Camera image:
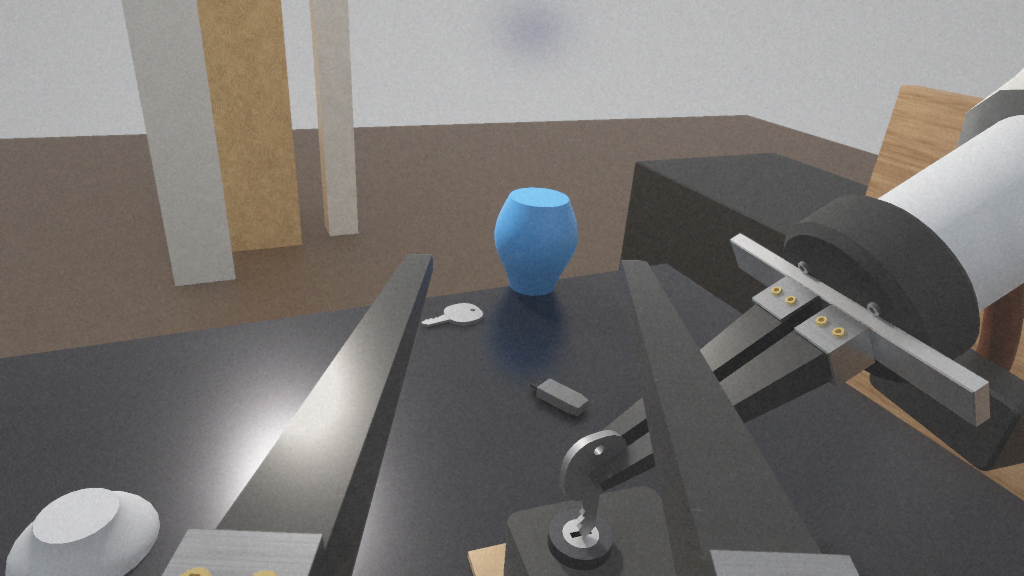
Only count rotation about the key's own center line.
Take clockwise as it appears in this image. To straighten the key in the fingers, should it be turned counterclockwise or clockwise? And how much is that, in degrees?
clockwise, 10°

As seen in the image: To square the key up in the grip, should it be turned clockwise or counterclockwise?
clockwise
